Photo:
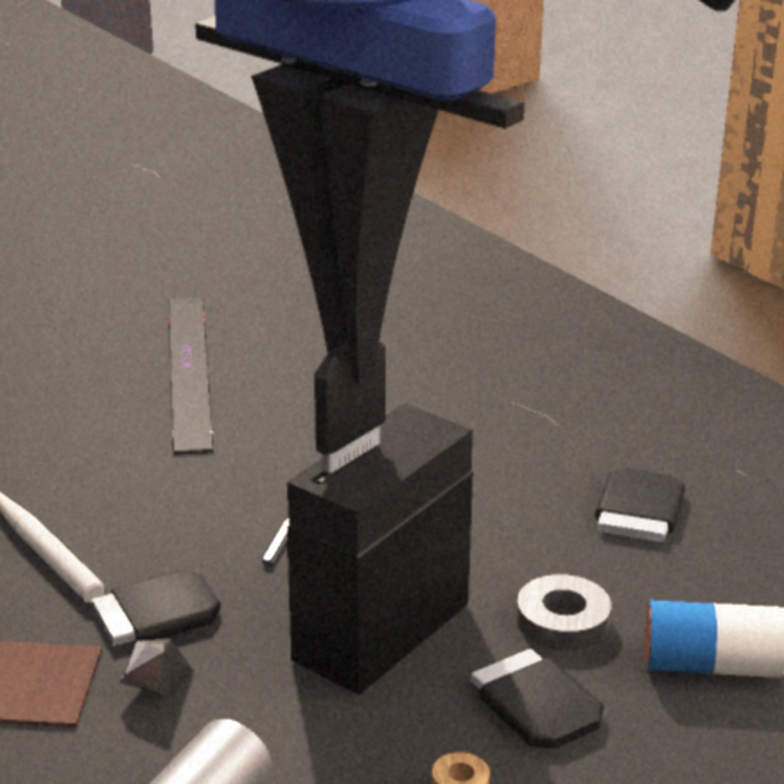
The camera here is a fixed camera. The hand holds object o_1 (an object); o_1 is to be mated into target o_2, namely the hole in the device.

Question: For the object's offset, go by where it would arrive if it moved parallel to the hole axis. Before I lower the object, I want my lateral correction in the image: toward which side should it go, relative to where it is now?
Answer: The left.

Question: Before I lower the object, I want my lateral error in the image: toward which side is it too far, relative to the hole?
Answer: The right.

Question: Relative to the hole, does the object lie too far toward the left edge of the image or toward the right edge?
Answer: It lies too far toward the right edge.

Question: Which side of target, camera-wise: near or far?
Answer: Far.

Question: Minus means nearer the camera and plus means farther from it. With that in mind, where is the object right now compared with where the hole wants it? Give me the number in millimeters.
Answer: +5.2 mm

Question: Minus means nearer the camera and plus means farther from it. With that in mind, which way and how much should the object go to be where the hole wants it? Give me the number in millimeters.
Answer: -5.2 mm
